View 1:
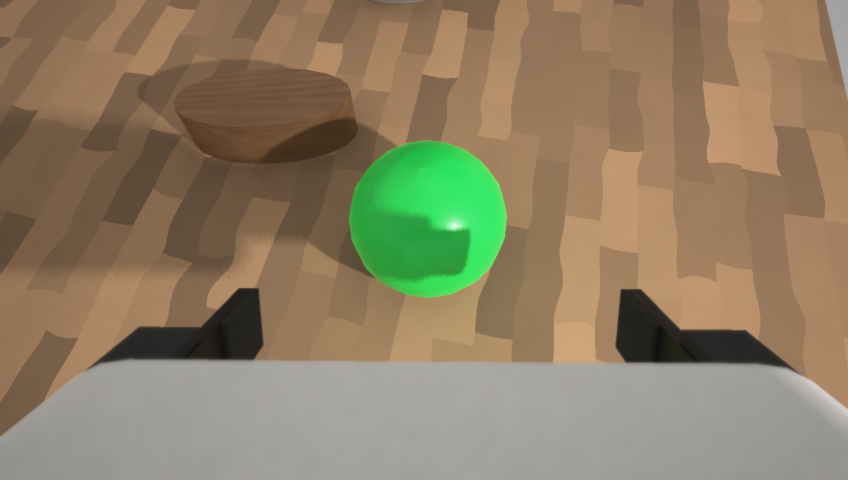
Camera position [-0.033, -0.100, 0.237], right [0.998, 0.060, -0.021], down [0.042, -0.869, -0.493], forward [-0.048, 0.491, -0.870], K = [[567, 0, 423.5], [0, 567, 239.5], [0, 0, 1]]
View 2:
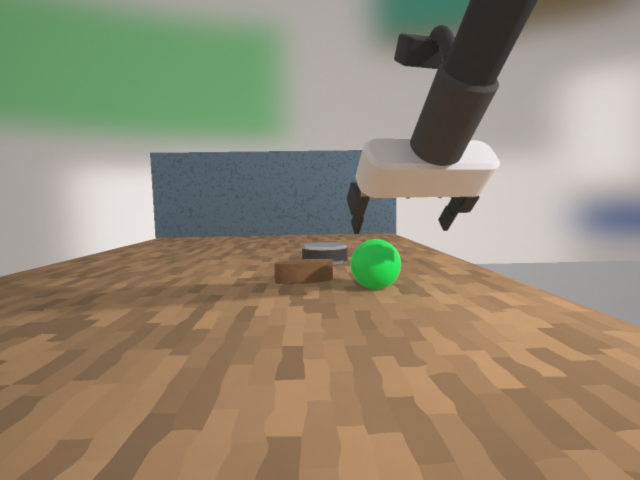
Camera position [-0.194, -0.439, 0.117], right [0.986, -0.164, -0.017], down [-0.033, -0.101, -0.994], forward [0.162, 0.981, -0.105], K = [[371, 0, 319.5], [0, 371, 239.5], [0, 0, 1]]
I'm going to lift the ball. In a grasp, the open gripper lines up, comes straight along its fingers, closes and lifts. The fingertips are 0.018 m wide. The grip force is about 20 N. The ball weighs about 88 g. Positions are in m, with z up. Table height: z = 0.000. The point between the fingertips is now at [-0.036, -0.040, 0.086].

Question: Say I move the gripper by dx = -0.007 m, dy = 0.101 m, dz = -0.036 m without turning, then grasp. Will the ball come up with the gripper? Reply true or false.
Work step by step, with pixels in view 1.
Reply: Open fingertips: [314, 126] and [550, 125]
Their height above the table: 0.050 m
Way in: clear.
The fingers overlap it by 0.028 m from their tips.
They meet a corner or a slope.
That's too steep for friction to hold.
Answer: false

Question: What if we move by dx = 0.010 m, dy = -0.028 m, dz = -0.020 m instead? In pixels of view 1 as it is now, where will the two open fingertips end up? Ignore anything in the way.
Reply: [294, 433] and [642, 436]

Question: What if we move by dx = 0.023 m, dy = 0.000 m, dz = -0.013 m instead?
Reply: [348, 336] and [684, 338]

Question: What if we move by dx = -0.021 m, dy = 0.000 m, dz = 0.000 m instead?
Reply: [188, 312] and [540, 314]

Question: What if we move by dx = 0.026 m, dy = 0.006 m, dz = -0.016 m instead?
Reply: [360, 322] and [686, 324]

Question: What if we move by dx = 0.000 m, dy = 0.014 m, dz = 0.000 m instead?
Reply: [270, 273] and [612, 274]

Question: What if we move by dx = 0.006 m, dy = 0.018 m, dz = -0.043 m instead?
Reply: [318, 316] and [595, 317]

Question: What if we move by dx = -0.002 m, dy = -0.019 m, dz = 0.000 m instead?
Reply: [239, 381] and [616, 384]

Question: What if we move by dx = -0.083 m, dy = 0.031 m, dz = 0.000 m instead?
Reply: [25, 213] and [339, 213]
